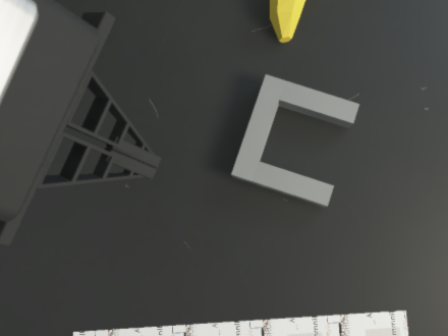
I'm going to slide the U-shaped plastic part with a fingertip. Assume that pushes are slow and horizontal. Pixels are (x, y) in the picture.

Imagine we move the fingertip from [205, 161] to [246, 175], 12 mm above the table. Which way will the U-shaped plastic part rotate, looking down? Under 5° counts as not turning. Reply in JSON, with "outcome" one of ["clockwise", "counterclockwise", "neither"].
{"outcome": "counterclockwise"}
